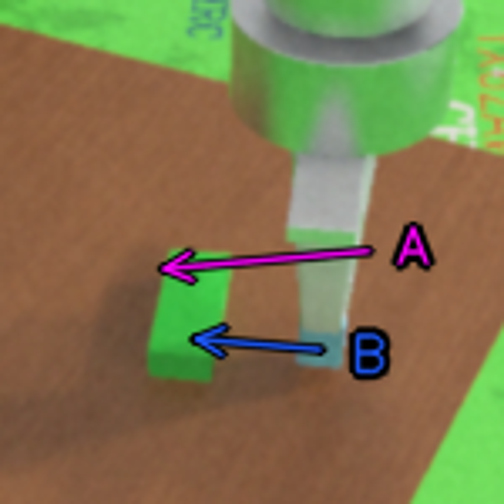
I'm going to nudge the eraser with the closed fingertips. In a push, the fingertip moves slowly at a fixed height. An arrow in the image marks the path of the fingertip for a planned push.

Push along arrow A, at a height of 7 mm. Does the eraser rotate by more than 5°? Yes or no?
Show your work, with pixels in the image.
The push goes from [369, 251] to [164, 268].
In the image, it goes mostly left.
The center of mass is at [190, 313].
The push's line passes above the center of mass.
Pushing left, above the center of mass, turns it counterclockwise.
Answer: Yes
